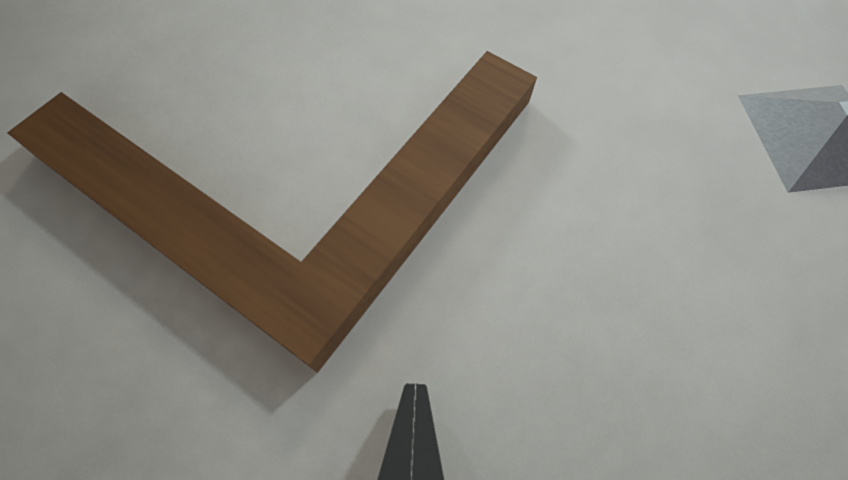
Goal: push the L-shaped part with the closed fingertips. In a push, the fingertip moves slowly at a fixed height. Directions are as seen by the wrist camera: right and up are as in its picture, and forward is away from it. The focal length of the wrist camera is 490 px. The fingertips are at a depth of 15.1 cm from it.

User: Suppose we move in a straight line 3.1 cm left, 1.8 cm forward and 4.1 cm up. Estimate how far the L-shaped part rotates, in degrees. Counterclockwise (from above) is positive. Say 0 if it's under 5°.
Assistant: 0

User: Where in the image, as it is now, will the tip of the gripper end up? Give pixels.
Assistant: (327, 254)

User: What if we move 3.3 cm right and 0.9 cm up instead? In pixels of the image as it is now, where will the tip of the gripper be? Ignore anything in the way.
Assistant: (521, 359)
